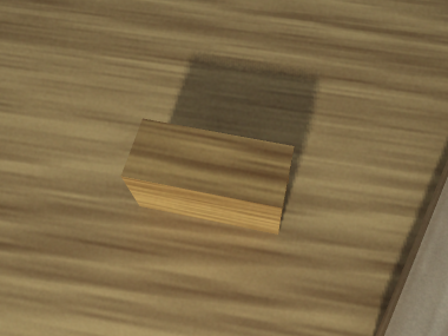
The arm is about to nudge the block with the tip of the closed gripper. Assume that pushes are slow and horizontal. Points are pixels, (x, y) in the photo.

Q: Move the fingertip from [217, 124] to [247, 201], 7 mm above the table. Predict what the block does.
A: It slides, and turns clockwise by about 25° (seen from above).
